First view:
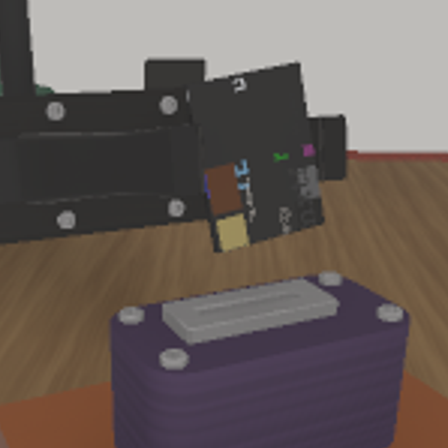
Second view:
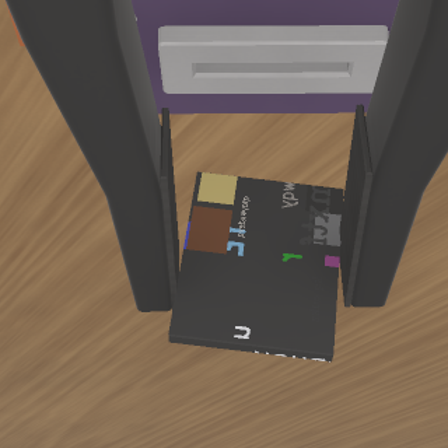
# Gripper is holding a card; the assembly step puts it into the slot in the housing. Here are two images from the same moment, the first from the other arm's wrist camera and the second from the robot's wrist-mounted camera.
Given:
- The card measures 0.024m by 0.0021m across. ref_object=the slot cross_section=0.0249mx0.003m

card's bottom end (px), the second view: (270, 183)
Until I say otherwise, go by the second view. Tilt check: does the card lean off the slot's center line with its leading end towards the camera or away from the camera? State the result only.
away
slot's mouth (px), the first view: (250, 301)
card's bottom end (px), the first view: (270, 238)
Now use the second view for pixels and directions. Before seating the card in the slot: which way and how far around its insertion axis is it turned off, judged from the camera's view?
clockwise 2°
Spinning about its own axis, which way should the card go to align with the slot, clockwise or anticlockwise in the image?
It should go anticlockwise.
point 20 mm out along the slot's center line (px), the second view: (275, 179)
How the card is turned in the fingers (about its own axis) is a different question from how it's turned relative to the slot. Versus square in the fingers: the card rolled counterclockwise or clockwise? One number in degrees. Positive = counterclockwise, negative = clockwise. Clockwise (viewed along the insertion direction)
-3
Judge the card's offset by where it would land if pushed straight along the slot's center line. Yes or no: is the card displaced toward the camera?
No
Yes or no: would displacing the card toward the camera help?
Yes
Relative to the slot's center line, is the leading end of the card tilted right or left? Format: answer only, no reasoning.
right
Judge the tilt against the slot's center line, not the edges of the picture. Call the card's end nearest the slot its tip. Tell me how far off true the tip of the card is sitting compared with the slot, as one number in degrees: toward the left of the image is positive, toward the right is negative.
-6°
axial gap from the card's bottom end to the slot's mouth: 17 mm
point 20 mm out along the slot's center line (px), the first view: (254, 212)
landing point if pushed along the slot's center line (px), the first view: (266, 315)
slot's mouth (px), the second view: (272, 70)
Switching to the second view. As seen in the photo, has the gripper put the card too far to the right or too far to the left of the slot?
It has put it too far to the left.
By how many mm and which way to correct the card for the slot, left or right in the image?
1 mm right
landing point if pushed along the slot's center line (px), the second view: (268, 95)
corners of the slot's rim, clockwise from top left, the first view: (195, 308), (295, 289), (303, 294), (201, 314)
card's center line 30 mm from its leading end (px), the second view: (251, 337)
